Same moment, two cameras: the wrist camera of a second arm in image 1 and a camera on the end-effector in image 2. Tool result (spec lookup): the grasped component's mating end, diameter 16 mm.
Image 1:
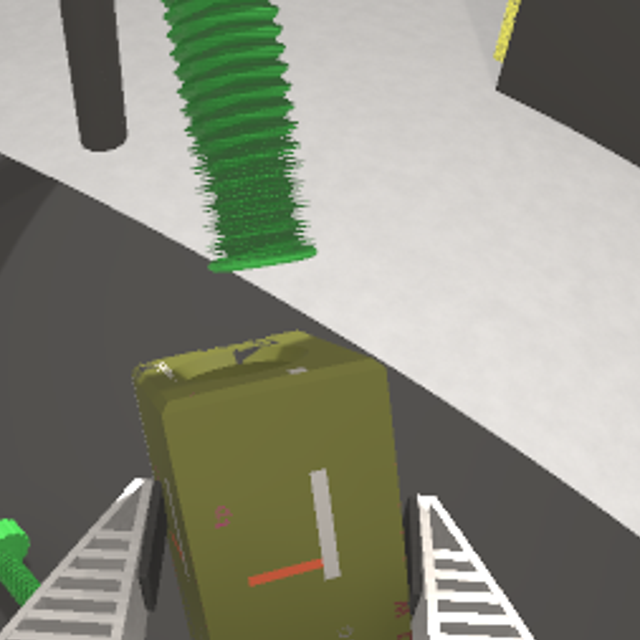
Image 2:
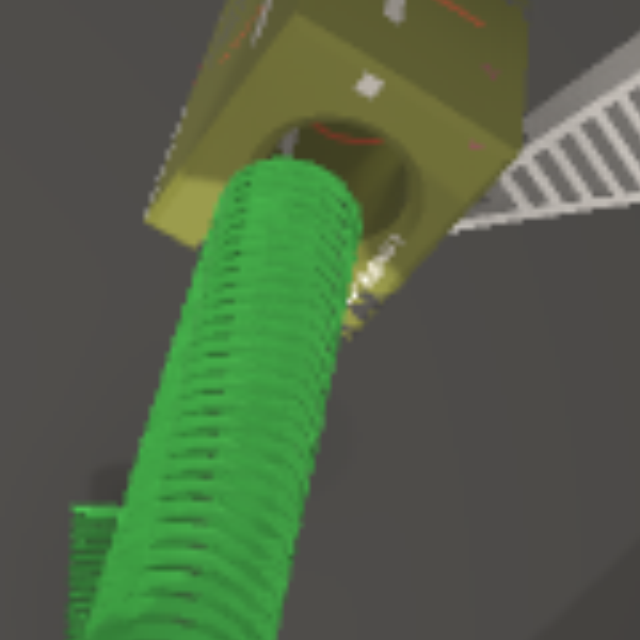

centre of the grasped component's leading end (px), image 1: (263, 263)
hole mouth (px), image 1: (237, 361)
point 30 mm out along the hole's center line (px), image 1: (202, 160)
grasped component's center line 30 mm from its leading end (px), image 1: (229, 59)
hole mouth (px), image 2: (334, 191)
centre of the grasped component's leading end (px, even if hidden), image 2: (289, 214)
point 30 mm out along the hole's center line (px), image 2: (300, 341)
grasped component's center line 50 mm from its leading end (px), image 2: (211, 518)
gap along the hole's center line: 13.8 mm
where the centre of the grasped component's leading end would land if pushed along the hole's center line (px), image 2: (306, 151)
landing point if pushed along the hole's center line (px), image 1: (278, 356)
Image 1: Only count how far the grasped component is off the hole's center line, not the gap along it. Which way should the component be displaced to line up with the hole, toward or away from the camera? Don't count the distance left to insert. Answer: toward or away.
away
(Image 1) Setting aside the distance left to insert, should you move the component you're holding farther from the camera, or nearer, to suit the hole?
Farther
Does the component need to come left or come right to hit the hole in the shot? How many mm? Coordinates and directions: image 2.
Right, 4.2 mm
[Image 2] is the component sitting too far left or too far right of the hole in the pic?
too far left
